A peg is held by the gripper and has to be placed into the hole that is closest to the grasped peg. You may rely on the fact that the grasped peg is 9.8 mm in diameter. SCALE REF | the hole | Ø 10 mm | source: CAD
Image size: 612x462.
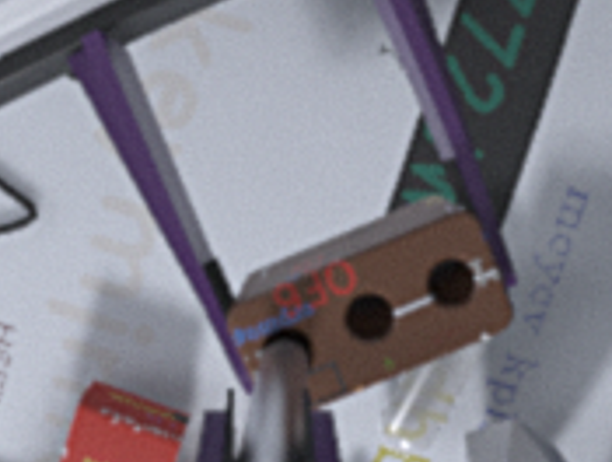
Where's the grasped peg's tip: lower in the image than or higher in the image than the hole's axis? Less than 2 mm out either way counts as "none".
lower
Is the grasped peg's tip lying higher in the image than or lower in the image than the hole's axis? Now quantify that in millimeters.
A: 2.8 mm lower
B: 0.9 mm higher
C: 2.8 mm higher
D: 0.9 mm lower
A
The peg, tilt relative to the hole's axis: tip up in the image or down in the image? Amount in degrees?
1 degree up
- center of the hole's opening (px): [288, 351]
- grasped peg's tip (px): [284, 365]
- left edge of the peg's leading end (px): [260, 365]
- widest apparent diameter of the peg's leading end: 49 px
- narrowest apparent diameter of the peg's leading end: 46 px
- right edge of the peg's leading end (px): [308, 365]
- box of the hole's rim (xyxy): [263, 327, 313, 375]
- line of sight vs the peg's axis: 16 degrees
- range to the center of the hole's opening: 17.8 cm
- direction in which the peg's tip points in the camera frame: [0.00, -0.22, 0.98]
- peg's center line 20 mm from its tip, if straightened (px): [280, 394]
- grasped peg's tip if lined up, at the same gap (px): [288, 351]
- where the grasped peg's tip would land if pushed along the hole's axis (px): [284, 364]
